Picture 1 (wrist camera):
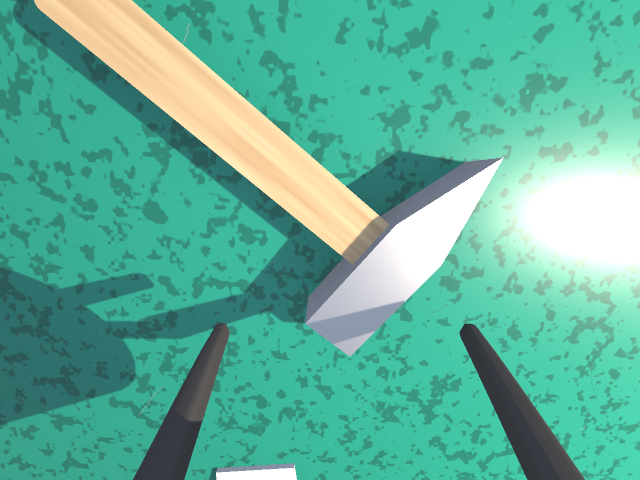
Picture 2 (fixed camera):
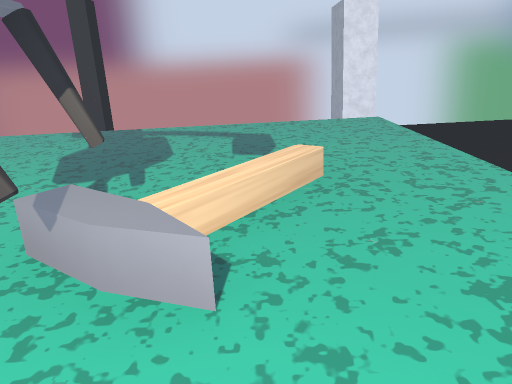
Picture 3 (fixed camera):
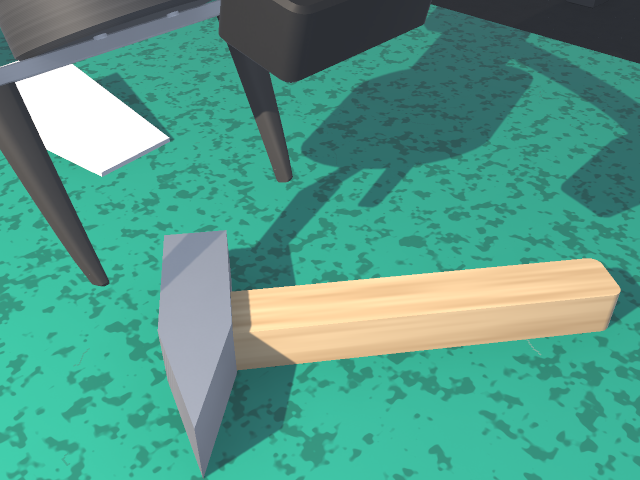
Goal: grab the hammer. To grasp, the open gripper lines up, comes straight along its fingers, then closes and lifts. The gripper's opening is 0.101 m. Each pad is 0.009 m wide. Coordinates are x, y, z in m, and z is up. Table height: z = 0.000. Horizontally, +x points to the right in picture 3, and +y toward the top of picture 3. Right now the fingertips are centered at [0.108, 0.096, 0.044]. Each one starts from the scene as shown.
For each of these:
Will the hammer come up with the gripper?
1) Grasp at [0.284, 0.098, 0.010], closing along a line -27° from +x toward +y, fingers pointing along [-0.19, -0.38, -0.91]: No
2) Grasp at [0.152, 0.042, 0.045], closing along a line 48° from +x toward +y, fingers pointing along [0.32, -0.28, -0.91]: No
